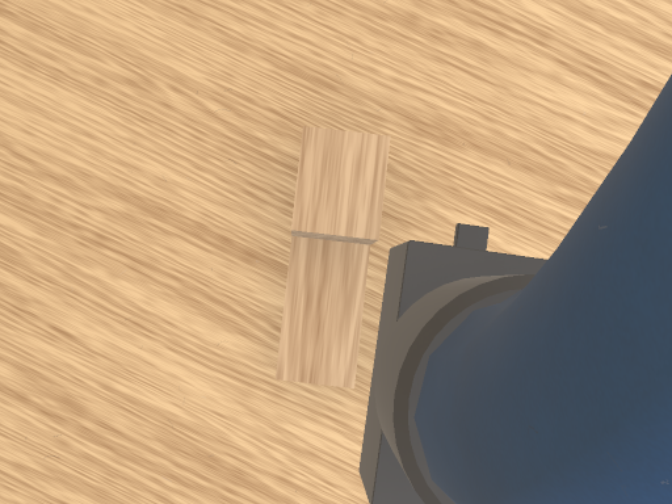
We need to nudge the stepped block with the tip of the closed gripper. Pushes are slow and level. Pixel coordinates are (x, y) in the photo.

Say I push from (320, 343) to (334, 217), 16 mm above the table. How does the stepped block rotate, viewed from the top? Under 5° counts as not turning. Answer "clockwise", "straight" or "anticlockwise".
straight

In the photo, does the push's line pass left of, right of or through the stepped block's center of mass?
Through it

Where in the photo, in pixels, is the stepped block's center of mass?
(334, 220)
